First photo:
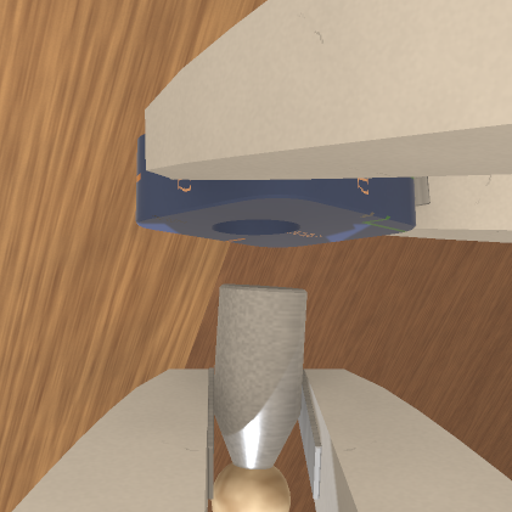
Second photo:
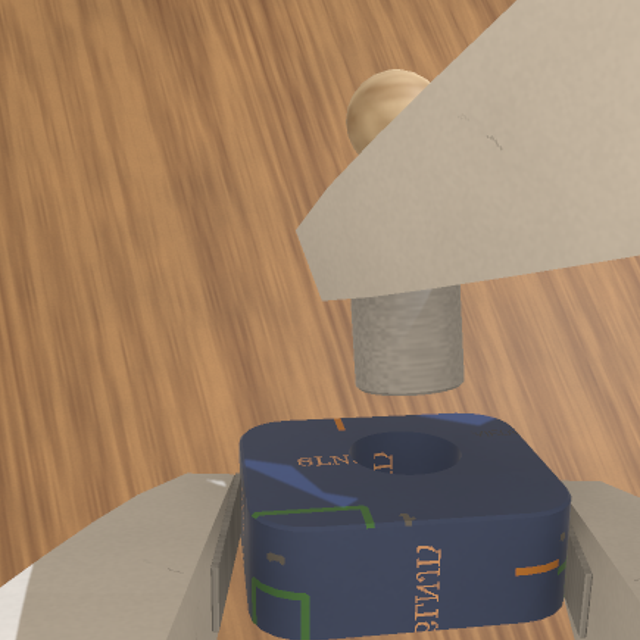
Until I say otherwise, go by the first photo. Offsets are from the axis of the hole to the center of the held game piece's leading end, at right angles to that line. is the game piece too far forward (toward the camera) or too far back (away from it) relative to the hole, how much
too far forward, 1 mm
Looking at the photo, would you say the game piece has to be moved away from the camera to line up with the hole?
Yes
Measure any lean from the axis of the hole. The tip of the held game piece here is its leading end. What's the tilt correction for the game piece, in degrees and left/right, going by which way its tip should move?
4° left
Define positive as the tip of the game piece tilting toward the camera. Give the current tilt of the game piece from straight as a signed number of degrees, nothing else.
7
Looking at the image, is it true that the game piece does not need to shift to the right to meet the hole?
Yes
